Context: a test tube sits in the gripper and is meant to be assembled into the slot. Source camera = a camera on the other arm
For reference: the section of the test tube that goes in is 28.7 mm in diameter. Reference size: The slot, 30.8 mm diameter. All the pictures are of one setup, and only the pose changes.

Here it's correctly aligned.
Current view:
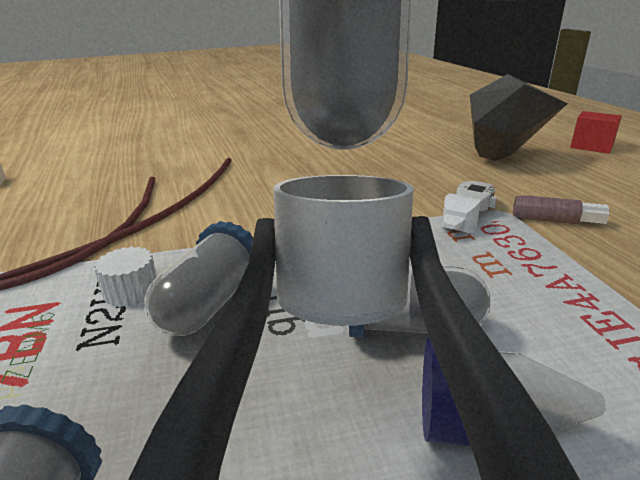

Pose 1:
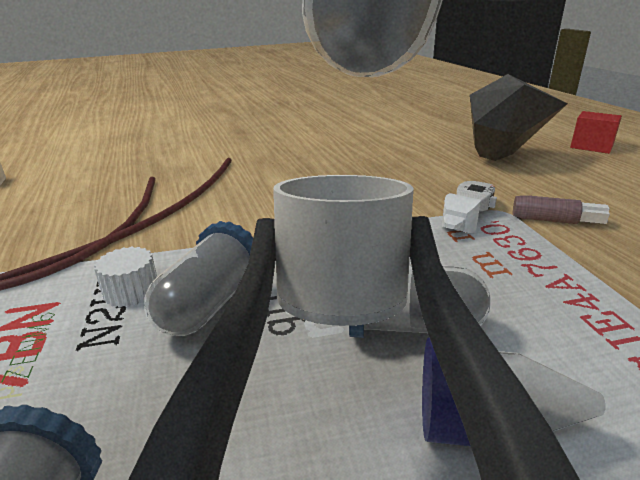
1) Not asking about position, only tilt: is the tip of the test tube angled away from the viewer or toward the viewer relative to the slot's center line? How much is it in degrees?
17° away

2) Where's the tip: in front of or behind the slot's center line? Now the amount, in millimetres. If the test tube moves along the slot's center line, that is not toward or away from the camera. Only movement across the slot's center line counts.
1 mm behind

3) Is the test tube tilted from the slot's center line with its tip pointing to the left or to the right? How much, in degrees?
13° left

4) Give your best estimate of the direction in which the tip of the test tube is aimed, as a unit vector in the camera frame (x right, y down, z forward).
[-0.21, 0.80, 0.57]

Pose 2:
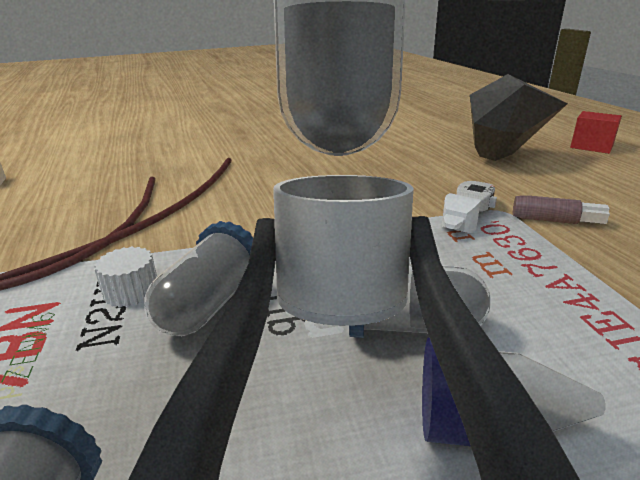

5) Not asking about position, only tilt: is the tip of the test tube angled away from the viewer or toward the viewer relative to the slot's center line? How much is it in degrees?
2° away

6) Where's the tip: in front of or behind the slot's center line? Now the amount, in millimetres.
2 mm behind

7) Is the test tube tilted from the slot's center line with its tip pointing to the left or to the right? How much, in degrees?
0°

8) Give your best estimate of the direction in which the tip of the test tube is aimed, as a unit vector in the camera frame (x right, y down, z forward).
[0.01, 0.94, 0.34]

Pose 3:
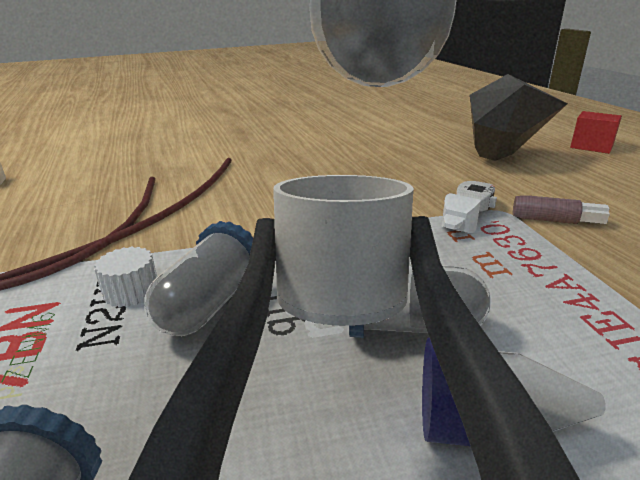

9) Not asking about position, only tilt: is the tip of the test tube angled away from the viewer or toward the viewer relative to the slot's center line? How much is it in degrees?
4° away

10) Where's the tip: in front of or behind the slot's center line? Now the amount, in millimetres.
8 mm in front

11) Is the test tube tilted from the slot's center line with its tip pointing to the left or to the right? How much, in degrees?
3° left

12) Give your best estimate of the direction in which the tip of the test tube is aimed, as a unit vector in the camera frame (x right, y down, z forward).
[-0.04, 0.93, 0.37]

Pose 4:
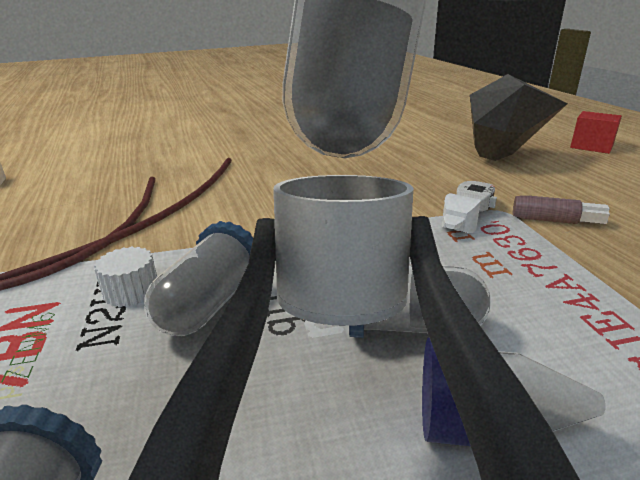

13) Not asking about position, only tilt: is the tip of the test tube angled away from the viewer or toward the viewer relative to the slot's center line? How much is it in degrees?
6° toward

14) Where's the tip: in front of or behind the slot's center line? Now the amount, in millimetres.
2 mm in front

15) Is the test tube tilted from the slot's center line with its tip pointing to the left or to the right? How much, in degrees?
10° left

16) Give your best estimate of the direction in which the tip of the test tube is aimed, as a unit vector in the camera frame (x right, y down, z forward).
[-0.17, 0.97, 0.20]

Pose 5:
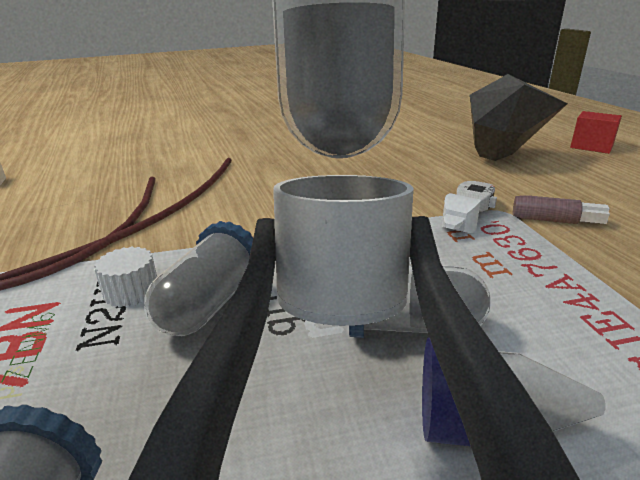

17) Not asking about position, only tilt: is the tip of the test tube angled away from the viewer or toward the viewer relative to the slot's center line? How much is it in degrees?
2° away

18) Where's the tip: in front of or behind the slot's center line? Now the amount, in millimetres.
1 mm behind

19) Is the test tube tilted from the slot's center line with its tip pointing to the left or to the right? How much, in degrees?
1° right

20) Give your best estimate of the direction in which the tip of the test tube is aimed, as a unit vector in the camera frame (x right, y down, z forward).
[0.03, 0.94, 0.33]

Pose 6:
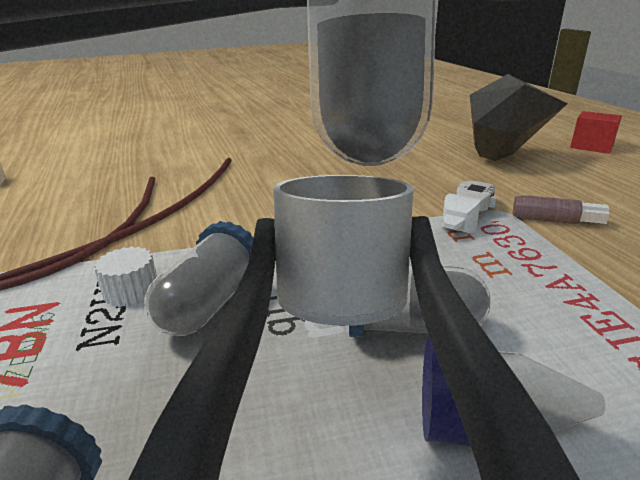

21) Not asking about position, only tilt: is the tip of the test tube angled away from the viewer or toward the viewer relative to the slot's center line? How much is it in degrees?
2° toward

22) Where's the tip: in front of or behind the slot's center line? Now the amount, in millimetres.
3 mm behind

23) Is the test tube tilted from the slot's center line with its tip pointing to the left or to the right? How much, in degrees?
2° right

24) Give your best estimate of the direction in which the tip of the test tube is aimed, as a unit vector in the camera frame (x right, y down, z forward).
[0.03, 0.96, 0.27]

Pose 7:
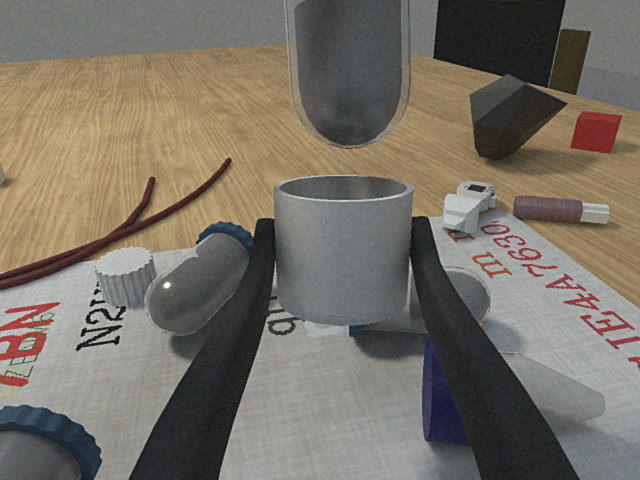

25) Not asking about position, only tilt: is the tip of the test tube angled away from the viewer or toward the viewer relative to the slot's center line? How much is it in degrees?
4° toward

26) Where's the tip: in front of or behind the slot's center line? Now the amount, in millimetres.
3 mm behind

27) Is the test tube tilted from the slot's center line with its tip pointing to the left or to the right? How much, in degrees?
3° right

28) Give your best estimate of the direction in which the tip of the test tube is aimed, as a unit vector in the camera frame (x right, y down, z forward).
[0.05, 0.97, 0.23]
